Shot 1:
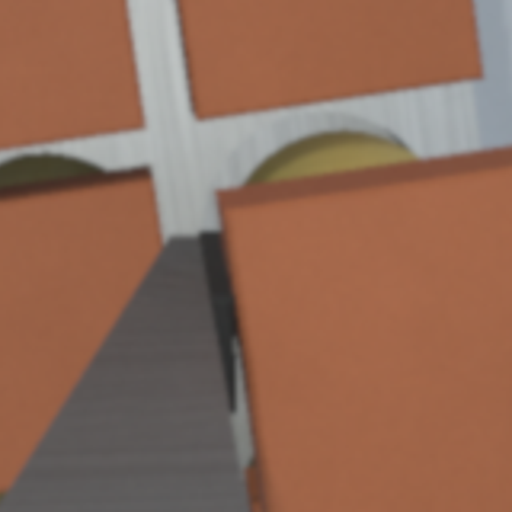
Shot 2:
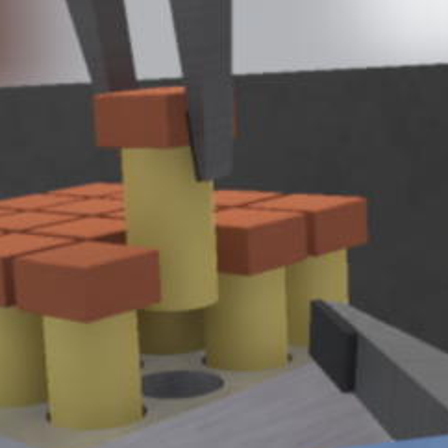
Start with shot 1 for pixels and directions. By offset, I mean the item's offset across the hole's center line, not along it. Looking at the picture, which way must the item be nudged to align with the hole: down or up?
Down
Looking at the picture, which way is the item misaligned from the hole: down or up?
Up
